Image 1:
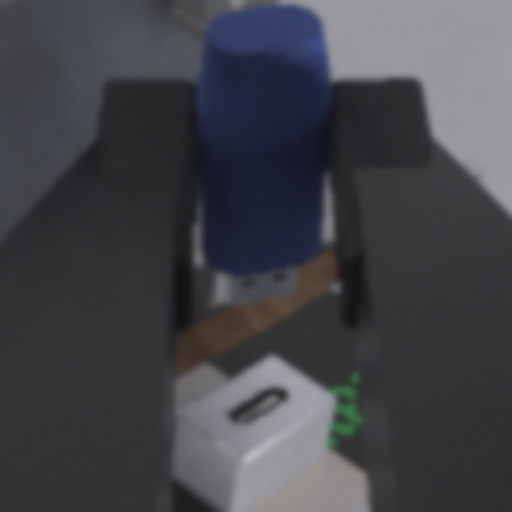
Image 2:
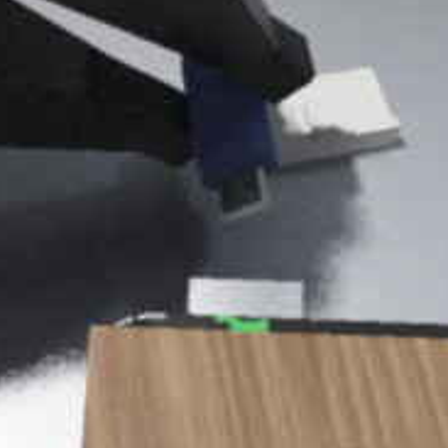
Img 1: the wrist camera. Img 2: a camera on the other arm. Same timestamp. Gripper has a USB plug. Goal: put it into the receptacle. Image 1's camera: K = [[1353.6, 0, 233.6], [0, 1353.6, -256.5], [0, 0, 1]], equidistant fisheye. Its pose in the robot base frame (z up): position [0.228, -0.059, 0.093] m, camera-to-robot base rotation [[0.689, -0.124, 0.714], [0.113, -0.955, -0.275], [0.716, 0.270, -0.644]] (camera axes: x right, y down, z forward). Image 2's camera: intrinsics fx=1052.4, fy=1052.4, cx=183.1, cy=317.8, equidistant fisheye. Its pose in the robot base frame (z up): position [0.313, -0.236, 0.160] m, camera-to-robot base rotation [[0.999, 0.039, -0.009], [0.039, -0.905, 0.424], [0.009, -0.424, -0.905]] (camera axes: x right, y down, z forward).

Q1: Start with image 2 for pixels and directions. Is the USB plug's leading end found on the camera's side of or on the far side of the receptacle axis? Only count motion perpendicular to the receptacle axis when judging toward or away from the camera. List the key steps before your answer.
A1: Image 2: tip at x=245, y=211, receptacle at x=244, y=295
Image 1: tip at x=260, y=293, receptacle at x=258, y=404
Let g be the gap along the axis, d the offset away from image 2's camera, and s the offset to the right in image 2
s ≈ 0.0 mm
In image 2 it looks 12.8 mm out along the axis: 0.9 g - 0.45 d = 12.8
In image 1 it looks 12.2 mm out along the axis: 0.73 g + 0.44 d + 0.53 s = 12.2
Solving: g = 15.4 mm, d = 2.3 mm
Final answer: far side
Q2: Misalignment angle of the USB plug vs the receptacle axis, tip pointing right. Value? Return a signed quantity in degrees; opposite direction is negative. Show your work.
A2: Tip at x=245, y=211
20 mm back along its center line: x=226, y=107
If it were straight, that would be at x=246, y=106
The difference has a component of 20.0 px left
At about 6.15 px/mm, that's 20.0 / 6.15 = 3.3 mm
Its tail end leans asin(3.3 / 20) = 9° that way, so its tip points right
Final answer: 9
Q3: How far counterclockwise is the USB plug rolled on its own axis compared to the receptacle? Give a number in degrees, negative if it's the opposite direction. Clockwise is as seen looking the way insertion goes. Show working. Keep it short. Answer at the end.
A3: Across its tip, its midline runs from x=222, y=220 to x=269, y=202
Matched to the receptacle, that would run from x=219, y=214 to x=271, y=209
So it's rolled about 30° clockwise
Final answer: -30
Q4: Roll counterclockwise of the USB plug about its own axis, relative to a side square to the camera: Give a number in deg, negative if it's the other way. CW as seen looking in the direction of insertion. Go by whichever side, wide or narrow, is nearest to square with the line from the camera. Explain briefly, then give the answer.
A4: Across its tip, its midline runs from x=222, y=220 to x=269, y=202
Square to the camera, that would run from x=219, y=216 to x=271, y=207
So it's rolled about 21° clockwise
Final answer: -21
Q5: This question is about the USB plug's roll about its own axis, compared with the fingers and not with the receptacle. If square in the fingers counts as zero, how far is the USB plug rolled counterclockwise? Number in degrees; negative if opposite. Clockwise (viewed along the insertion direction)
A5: 16
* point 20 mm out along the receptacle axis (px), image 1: x=281, y=271
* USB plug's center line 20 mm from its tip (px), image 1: x=263, y=154
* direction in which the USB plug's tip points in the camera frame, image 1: [0.00, 0.92, 0.39]
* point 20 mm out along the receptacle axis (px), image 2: x=246, y=178
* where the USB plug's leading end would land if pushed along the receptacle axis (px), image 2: x=244, y=302
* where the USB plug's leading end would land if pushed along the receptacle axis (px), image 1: x=243, y=393
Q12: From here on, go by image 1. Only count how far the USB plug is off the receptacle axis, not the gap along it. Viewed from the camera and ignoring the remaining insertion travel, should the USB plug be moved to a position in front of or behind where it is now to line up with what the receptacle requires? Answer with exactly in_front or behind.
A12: in_front
